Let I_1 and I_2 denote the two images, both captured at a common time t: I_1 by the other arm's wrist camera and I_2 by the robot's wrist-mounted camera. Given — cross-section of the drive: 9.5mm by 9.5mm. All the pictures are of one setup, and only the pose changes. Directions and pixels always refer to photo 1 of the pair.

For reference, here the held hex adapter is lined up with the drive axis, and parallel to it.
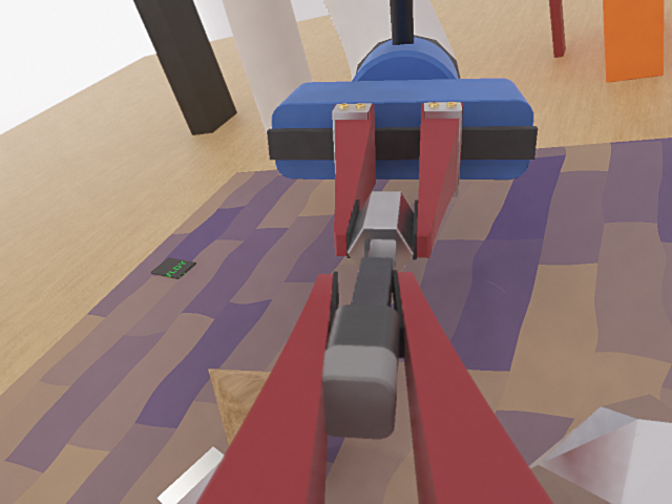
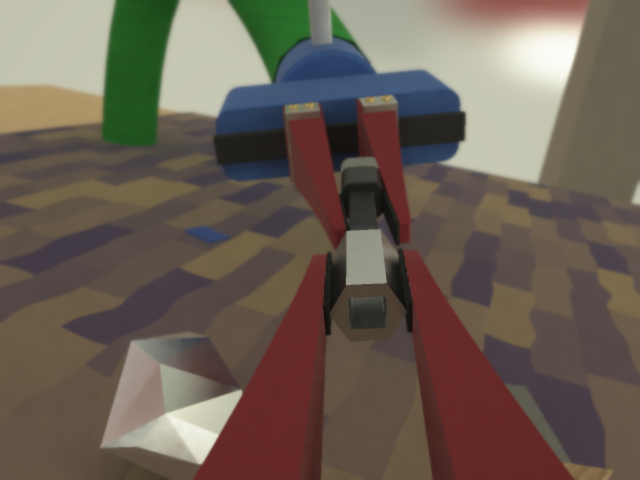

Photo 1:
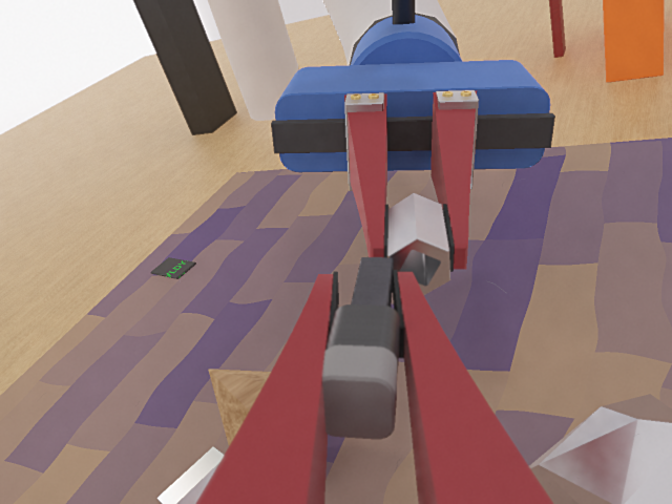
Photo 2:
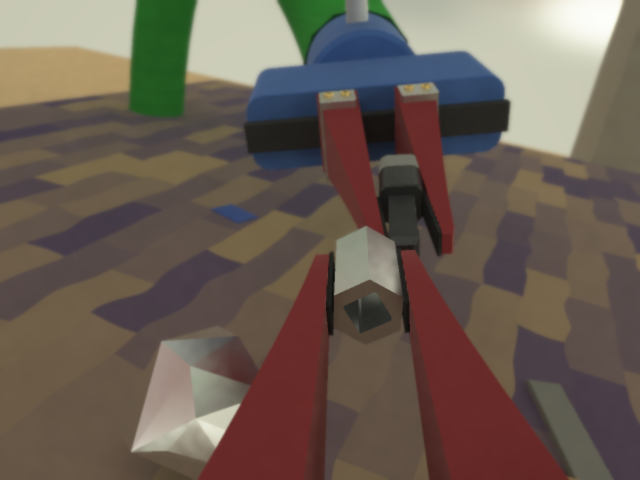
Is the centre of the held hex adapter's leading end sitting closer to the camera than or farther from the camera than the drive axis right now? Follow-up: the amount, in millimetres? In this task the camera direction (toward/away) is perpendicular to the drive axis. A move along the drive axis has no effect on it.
Closer, 1.0 mm

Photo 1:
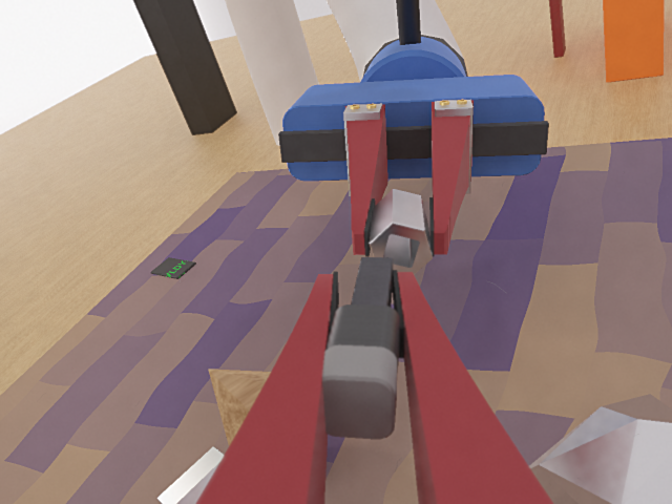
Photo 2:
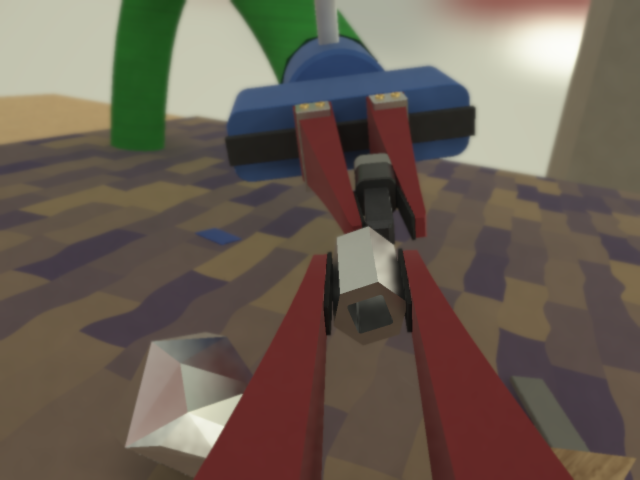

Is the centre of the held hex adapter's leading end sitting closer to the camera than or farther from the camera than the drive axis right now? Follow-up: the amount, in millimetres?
Closer, 0.7 mm

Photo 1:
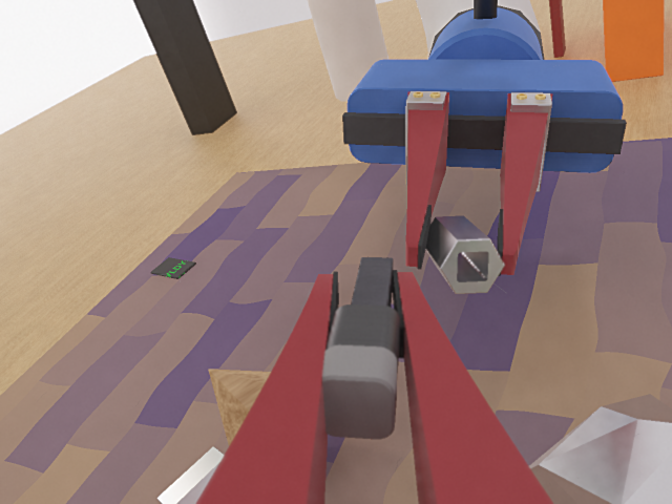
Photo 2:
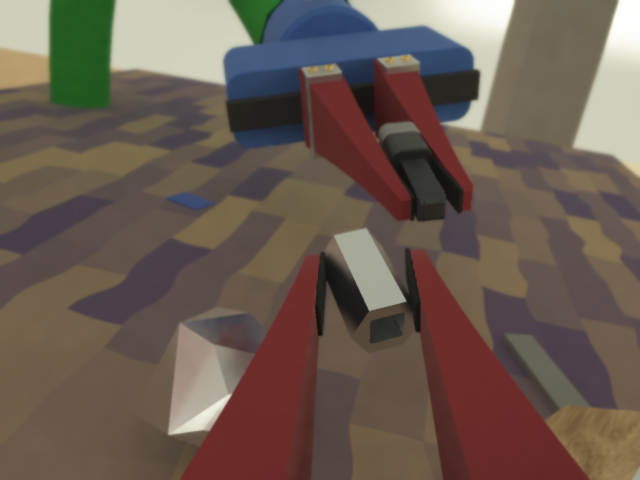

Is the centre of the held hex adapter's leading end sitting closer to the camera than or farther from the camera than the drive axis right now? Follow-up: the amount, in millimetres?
Farther, 5.6 mm
